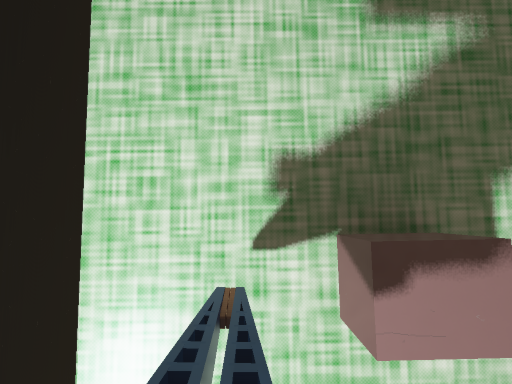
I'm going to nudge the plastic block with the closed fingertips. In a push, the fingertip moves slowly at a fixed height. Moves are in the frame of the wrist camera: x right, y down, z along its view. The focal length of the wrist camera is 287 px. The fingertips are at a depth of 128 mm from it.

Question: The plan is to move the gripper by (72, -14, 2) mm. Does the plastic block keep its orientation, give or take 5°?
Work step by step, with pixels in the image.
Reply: The push goes from (230, 292) to (389, 260).
In the image, it goes mostly right.
The center of mass is at (412, 284). Projected to the push's height, it's at (420, 288).
The push's line passes above the center of mass.
Pushing right, above the center of mass, turns it clockwise.
Answer: No.

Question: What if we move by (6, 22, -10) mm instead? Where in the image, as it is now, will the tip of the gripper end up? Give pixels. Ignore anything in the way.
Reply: (243, 355)

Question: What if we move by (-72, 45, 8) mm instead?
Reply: (81, 380)

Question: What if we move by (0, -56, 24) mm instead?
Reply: (234, 171)

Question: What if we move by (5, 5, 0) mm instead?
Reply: (241, 303)

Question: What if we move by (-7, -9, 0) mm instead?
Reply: (215, 271)
